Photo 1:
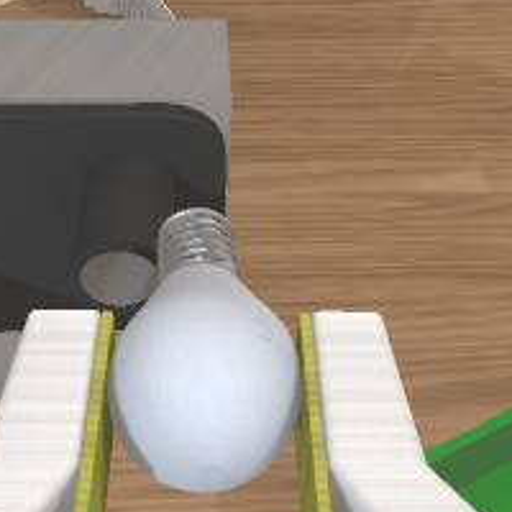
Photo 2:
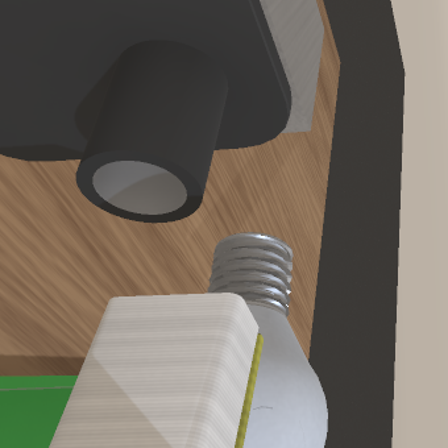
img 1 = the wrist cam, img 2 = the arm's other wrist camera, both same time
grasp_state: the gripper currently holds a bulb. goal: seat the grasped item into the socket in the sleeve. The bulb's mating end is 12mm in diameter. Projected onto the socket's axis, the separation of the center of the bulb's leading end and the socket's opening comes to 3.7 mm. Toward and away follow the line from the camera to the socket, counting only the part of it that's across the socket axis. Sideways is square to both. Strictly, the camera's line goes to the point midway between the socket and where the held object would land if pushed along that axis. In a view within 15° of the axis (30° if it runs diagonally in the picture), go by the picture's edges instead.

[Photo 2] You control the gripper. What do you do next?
Swing the bulb's back end 3° to the left, pivoting on its leading end. Shift the bulb 18 mm to the left and 5 mm toward the viewer. Then slide it straight in.
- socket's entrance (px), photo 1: (119, 279)
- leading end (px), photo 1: (195, 235)
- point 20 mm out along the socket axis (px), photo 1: (110, 385)
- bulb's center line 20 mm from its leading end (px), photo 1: (202, 341)
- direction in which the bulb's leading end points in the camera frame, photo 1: [-0.08, -0.52, 0.85]
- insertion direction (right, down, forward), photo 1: [-0.04, -0.55, 0.84]
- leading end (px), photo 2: (254, 251)
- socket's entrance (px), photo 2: (140, 188)
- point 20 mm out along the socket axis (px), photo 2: (103, 313)
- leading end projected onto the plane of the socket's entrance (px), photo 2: (257, 231)
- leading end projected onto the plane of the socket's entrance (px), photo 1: (195, 217)
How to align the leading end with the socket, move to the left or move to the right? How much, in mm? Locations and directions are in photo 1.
12 mm left
